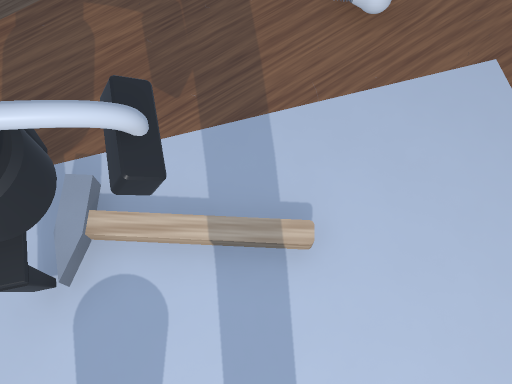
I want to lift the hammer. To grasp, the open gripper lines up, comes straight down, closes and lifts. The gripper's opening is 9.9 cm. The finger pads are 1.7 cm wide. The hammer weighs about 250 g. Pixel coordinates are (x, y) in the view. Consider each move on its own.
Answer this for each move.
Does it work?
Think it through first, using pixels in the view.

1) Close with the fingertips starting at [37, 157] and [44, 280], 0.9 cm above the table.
Way in: clear.
Between the pads: nothing. They close 0.5 cm to the side of it.
Answer: No

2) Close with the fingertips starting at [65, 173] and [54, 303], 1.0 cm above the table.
Way in: clear.
The fingers overlap it by 1.1 cm from their tips.
Width at the pads: 8.1 cm
Once gripped, the pads press on it head-on.
Weight: about 250 g
Center of mass: [91, 221], 2.0 cm horizontally from the middle of where it's gripped
The pads can hold that.
Answer: Yes
